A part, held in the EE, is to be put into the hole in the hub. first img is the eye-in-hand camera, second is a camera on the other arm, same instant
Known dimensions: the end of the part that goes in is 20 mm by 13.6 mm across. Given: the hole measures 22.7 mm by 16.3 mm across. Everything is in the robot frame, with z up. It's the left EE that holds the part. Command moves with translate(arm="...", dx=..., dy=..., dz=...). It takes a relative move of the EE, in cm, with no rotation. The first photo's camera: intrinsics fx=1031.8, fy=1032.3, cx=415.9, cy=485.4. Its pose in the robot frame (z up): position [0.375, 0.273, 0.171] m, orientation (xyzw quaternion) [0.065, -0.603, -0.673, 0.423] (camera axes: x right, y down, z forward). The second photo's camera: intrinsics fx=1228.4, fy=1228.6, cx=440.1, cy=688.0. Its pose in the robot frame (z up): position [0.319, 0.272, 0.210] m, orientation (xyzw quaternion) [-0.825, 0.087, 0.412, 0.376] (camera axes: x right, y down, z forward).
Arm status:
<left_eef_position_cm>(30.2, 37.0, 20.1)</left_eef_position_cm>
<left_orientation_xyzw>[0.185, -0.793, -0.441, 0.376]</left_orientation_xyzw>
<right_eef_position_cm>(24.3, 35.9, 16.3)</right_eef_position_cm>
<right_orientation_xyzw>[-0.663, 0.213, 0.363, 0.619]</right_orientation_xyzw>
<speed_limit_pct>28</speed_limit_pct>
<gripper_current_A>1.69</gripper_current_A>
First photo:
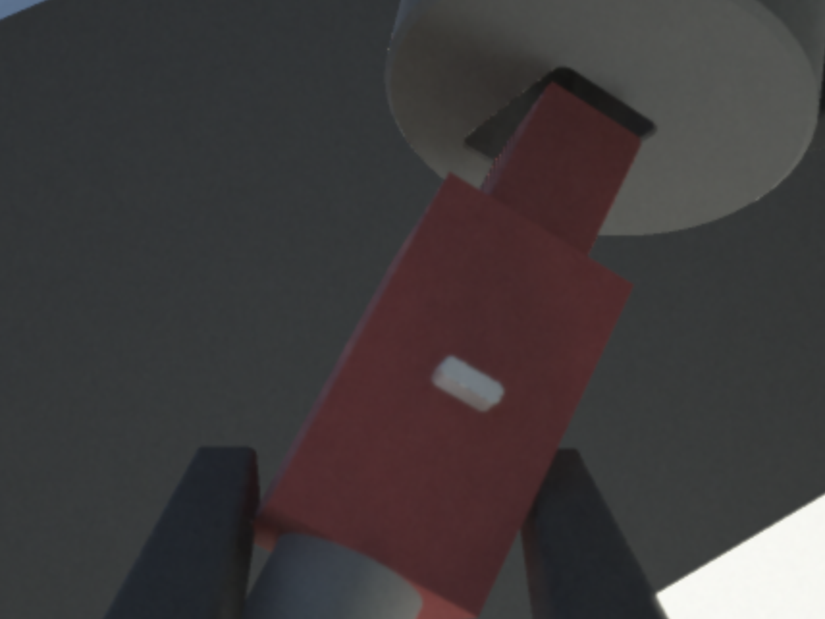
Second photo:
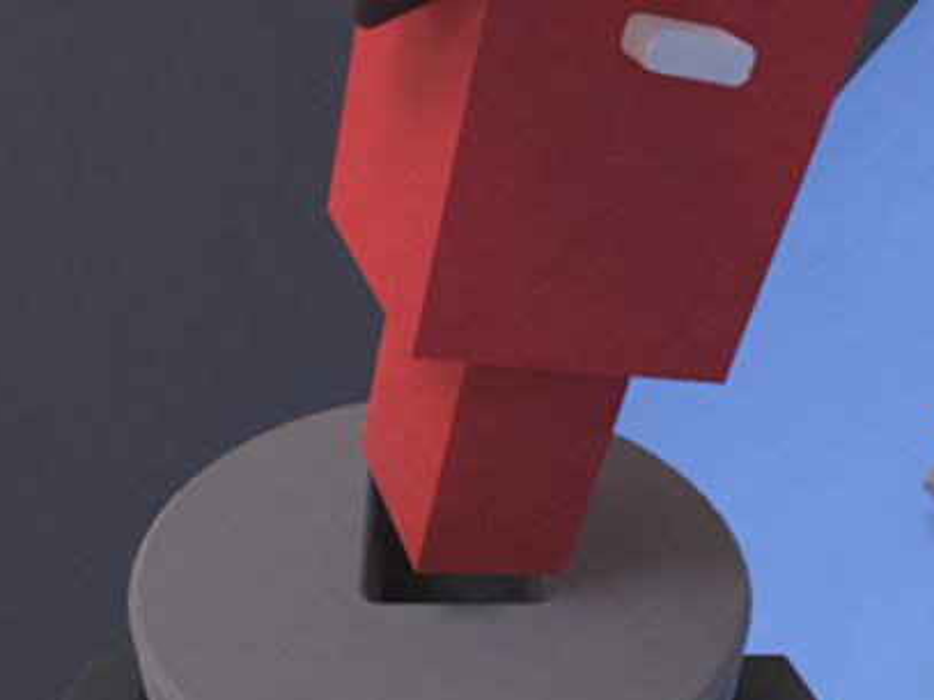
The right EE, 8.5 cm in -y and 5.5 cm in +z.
translate(arm="right", dx=0.0, dy=-8.5, dz=5.5)
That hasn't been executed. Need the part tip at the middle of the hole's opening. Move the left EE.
translate(arm="left", dx=-0.3, dy=0.3, dz=-0.2)
